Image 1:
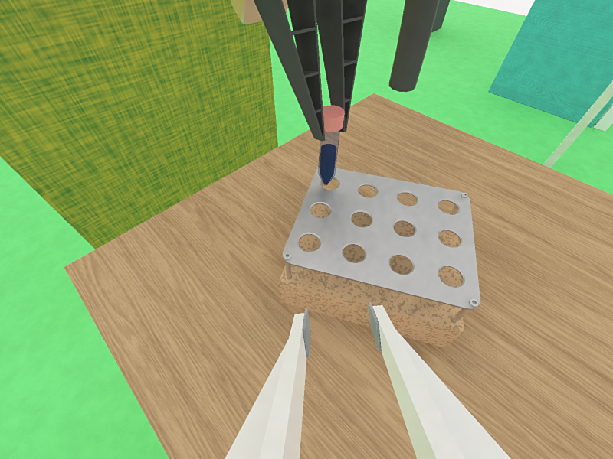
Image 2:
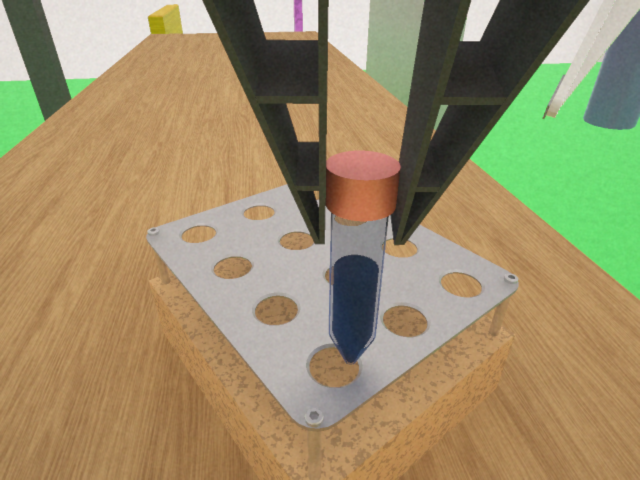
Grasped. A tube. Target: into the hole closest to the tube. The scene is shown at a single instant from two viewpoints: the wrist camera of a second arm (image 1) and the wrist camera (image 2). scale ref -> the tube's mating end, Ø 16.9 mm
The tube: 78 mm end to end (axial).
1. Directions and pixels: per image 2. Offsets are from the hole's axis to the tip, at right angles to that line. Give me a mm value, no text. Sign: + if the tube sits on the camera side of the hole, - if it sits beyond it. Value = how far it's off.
-1.1

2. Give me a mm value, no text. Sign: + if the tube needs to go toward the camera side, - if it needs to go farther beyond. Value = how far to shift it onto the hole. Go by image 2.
1.1

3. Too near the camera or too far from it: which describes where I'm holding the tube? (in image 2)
Too far from it.

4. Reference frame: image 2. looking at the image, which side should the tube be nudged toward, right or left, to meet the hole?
left

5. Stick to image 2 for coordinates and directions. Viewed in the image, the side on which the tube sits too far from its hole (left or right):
Right
